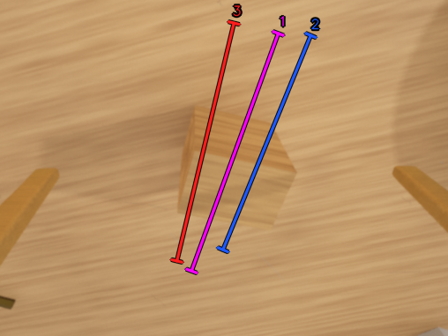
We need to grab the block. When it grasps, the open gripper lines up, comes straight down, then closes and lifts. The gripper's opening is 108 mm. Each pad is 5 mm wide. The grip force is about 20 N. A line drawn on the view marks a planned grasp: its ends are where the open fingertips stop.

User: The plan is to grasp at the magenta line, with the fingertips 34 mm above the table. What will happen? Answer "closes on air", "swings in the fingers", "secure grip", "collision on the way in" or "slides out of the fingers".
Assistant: secure grip
